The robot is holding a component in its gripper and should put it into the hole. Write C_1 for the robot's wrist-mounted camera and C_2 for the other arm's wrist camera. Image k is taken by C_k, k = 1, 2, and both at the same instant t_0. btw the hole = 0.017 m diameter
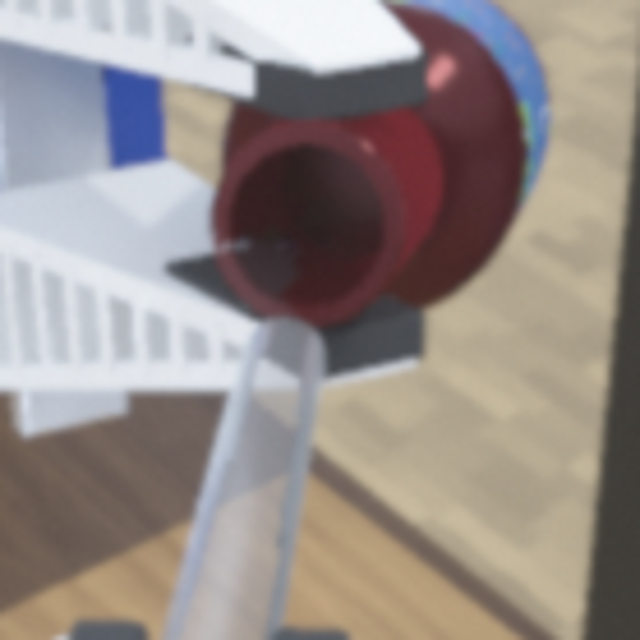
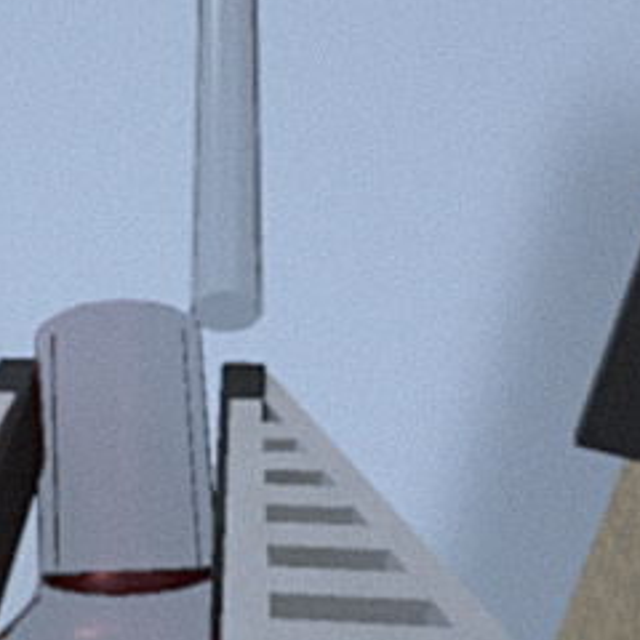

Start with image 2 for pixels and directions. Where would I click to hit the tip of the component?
(225, 312)

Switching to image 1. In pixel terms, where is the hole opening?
(305, 227)

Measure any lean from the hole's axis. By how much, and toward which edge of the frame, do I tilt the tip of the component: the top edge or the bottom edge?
4° toward the bottom edge

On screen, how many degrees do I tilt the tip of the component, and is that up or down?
4°, down

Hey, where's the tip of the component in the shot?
(283, 359)

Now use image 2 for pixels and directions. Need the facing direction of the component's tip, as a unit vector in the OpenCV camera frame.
[-0.06, 0.89, -0.45]

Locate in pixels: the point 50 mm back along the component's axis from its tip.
(227, 23)

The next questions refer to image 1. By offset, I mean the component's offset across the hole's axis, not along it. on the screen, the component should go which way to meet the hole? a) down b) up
b

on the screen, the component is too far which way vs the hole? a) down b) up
a

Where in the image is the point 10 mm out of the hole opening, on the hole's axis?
(287, 244)

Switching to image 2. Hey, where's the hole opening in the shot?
(117, 337)

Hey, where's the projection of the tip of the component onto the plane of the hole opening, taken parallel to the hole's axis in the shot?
(226, 321)

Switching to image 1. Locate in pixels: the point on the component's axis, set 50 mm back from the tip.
(244, 537)

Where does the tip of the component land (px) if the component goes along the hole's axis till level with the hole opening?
(285, 356)

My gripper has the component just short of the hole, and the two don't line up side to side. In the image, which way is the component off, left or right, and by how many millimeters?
Left, 1.7 mm

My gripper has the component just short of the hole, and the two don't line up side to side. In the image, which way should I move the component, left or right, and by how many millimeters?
Right, 1.7 mm

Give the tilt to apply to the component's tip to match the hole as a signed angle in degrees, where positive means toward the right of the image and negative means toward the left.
+7°

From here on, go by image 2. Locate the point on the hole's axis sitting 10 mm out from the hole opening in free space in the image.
(114, 268)
